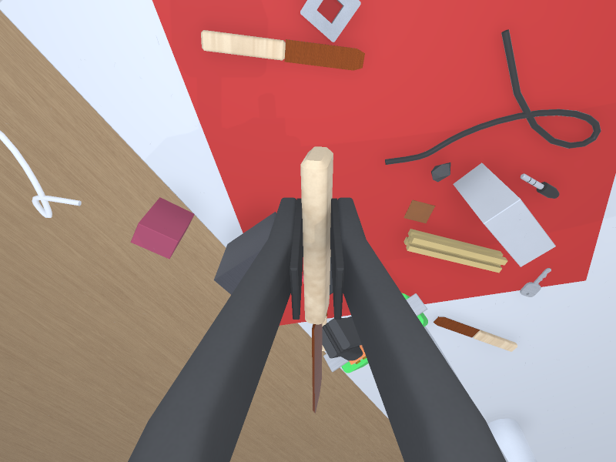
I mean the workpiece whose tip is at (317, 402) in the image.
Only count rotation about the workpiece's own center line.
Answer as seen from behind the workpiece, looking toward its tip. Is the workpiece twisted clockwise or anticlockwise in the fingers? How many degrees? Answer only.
clockwise, 12°
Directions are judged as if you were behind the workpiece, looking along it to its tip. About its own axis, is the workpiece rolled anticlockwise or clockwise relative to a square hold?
clockwise
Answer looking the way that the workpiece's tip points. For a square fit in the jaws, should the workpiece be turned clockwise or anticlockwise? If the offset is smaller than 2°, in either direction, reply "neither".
anticlockwise
